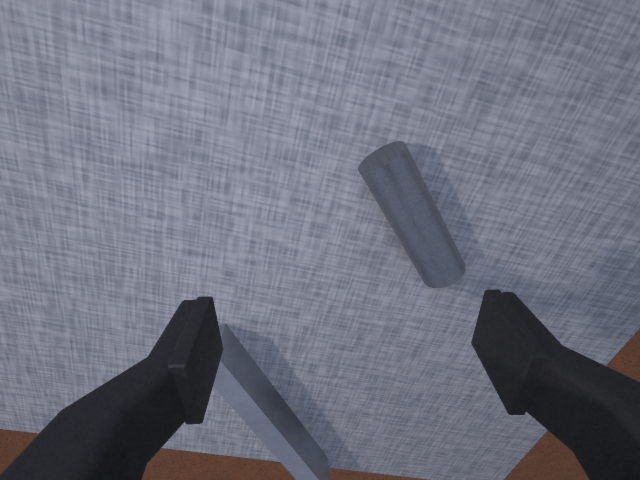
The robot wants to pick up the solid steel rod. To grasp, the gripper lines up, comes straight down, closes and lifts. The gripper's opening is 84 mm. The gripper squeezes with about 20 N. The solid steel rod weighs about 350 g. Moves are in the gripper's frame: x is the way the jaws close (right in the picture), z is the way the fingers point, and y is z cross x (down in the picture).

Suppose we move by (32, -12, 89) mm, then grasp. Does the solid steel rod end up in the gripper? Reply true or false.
true

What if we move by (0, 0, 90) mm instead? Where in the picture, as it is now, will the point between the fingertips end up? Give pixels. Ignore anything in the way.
(333, 206)

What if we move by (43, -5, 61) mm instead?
(428, 219)

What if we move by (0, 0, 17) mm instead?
(344, 288)
